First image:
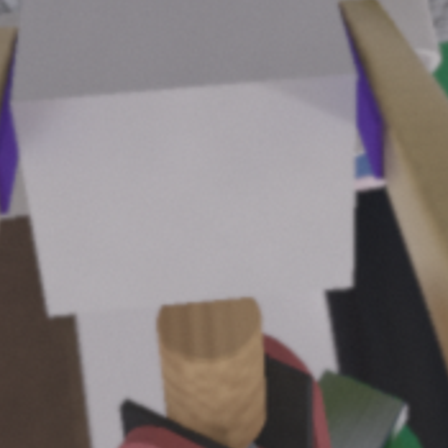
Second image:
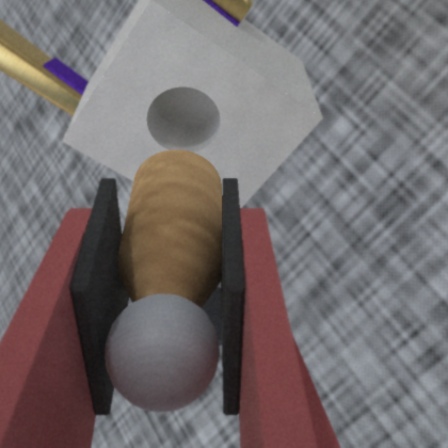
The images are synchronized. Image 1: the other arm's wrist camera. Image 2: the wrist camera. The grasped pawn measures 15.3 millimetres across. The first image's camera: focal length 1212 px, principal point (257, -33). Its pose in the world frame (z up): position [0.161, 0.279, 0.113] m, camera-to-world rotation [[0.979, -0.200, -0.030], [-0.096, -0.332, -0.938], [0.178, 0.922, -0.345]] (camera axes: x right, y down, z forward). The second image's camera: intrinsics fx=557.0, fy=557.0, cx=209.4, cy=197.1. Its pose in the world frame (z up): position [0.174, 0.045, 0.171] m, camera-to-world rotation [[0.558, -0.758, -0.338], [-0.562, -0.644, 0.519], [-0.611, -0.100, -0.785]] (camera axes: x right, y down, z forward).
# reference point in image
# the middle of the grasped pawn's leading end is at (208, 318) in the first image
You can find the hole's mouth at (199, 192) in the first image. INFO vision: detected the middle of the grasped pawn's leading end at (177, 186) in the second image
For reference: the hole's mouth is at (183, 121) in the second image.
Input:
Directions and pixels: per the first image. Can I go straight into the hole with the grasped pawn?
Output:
Yes. It's lined up and straight, so slide it straight in.

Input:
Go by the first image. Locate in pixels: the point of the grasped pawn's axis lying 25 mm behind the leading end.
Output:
(217, 427)

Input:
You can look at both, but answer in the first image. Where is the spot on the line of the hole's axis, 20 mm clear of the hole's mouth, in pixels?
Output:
(207, 295)

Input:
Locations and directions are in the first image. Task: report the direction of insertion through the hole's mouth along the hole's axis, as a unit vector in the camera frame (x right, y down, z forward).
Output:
[-0.03, -0.84, -0.55]

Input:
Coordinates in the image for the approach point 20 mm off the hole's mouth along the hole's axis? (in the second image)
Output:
(179, 171)

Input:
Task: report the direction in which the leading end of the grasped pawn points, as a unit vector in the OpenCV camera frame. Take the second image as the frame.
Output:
[0.00, -0.57, 0.82]

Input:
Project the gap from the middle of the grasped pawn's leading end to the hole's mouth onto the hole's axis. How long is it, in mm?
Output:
25 mm

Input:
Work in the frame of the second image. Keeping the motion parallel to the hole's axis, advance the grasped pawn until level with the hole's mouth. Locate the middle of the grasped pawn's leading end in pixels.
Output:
(183, 121)

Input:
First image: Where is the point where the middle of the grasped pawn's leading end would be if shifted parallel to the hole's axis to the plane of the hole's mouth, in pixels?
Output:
(199, 191)

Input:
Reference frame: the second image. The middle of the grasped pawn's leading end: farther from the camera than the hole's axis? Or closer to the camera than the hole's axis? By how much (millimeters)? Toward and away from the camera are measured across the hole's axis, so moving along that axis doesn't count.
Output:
0 mm

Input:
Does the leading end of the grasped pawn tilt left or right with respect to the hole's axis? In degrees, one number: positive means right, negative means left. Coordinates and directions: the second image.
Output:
0

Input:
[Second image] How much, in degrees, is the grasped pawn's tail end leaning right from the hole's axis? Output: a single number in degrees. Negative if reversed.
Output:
0
